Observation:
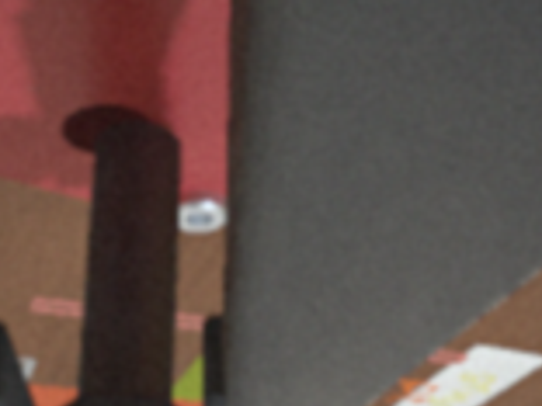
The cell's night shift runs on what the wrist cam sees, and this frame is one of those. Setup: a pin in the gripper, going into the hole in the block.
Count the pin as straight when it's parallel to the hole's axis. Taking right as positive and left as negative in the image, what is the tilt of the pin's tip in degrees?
3°

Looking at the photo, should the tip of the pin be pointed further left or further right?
It should be pointed further left.

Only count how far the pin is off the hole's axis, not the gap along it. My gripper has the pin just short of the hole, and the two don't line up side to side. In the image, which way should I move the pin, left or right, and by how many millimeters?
Left, 3 mm

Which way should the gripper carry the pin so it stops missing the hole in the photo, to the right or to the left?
It should carry it to the left.

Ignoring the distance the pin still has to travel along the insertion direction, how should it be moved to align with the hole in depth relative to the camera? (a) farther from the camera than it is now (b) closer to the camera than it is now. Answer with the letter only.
b

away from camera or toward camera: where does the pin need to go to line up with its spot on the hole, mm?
toward camera, 1 mm
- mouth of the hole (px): (107,130)
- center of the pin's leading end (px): (138,139)
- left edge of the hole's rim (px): (60,131)
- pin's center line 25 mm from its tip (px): (126,364)
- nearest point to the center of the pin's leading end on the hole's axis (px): (107,133)
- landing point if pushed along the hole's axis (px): (138,136)
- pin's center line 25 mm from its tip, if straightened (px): (140,367)
